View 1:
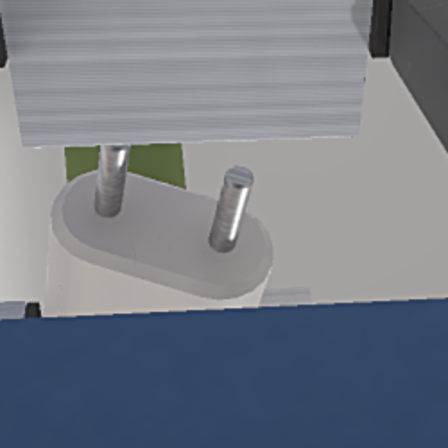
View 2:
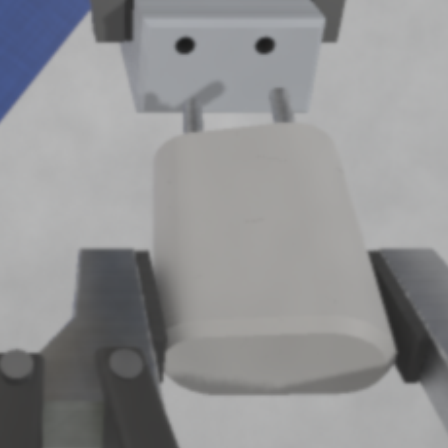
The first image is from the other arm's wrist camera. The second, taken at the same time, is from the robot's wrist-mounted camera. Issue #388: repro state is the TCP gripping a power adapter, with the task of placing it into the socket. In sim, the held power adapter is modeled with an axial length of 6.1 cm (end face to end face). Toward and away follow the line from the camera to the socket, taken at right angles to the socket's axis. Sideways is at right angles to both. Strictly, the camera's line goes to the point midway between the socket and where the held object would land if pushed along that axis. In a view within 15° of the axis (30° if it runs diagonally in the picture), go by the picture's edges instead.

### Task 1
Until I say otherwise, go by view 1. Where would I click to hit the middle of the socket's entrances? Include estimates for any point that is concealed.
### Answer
(178, 118)

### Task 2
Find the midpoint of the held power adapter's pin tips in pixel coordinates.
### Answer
(178, 156)

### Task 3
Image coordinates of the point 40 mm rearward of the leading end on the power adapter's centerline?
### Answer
(149, 301)

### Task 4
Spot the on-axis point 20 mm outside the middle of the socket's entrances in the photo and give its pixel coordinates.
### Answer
(182, 222)

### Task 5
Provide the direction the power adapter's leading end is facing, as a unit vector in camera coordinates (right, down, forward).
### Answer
[0.20, -0.69, -0.70]

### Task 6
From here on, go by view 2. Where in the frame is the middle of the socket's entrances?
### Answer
(225, 45)

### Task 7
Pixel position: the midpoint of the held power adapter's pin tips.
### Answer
(234, 98)

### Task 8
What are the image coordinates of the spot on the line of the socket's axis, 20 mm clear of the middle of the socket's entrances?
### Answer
(248, 91)

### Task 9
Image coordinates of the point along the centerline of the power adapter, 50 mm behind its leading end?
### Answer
(261, 298)

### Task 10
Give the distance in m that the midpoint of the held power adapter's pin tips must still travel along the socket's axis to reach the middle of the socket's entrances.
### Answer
0.0128 m

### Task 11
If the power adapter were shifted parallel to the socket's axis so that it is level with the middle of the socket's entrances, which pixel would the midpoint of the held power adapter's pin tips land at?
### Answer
(220, 69)

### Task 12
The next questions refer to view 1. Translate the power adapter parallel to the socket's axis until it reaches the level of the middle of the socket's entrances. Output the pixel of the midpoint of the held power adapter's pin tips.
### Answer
(175, 88)

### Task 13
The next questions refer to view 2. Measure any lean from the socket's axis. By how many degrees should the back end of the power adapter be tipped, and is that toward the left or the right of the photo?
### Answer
12°, toward the right.

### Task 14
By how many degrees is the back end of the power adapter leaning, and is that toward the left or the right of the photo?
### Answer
12°, toward the left.

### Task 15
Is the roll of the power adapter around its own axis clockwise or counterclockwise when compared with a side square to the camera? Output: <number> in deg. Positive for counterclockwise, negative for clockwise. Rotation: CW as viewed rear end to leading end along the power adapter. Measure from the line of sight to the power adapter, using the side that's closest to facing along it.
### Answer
3

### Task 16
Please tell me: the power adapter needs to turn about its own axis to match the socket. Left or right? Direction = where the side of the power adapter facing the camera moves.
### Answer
Right

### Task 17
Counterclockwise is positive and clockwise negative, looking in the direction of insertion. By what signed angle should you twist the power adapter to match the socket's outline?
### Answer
-17°

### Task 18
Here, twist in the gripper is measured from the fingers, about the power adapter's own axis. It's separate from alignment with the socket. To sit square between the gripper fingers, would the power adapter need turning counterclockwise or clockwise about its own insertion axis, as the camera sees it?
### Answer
Clockwise

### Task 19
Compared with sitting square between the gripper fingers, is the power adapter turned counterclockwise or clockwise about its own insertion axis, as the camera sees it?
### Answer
Counterclockwise

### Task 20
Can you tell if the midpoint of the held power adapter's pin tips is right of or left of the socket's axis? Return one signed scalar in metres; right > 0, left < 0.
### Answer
-0.0034

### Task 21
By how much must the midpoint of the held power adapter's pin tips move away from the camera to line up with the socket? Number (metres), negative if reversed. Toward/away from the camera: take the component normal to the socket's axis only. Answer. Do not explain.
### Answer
-0.0055

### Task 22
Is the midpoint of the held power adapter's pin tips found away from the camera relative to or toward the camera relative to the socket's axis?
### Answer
Away

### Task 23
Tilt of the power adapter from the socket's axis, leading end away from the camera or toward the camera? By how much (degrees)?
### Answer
Toward, 3 degrees

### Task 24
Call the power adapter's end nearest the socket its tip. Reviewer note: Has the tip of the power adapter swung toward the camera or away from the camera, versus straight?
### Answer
The tip has swung 3° toward the camera.

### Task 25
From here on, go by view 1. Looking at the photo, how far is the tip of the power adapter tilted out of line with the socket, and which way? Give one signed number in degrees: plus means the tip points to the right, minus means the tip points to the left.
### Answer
9°
